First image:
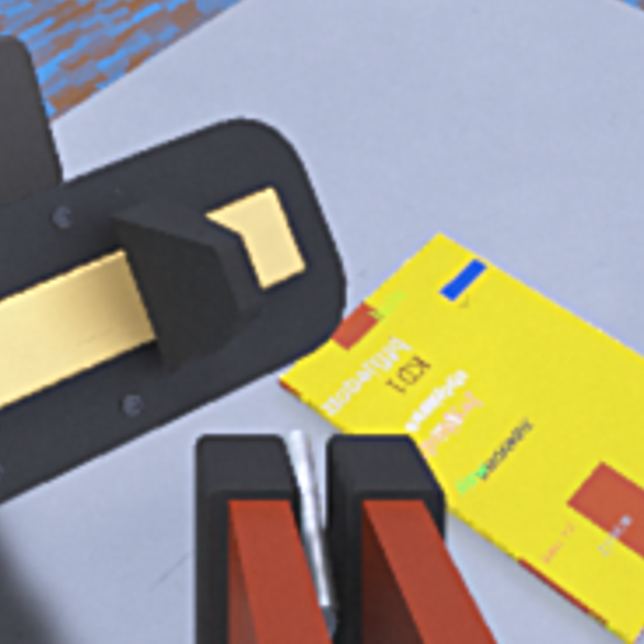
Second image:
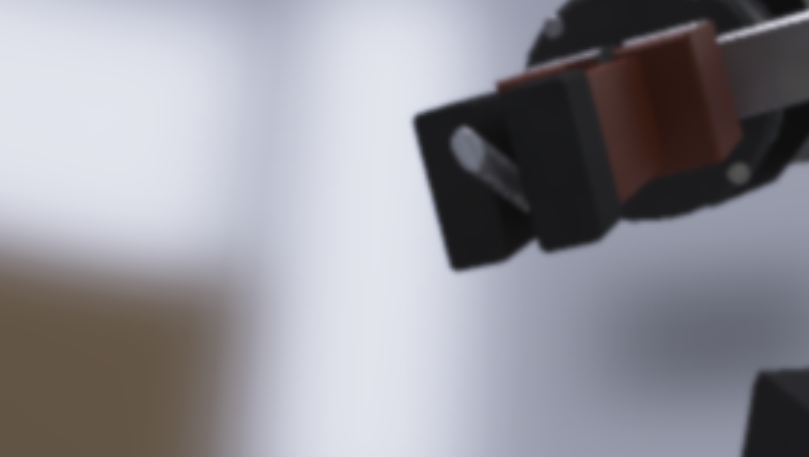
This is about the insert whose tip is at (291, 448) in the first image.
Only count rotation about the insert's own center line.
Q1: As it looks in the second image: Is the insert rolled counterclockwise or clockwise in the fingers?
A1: counterclockwise

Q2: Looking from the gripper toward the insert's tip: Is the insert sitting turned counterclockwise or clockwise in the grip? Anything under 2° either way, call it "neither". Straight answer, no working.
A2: clockwise

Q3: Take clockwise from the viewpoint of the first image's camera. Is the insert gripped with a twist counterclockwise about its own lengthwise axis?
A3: no

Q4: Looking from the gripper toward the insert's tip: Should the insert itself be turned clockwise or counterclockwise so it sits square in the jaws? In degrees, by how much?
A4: counterclockwise, 20°
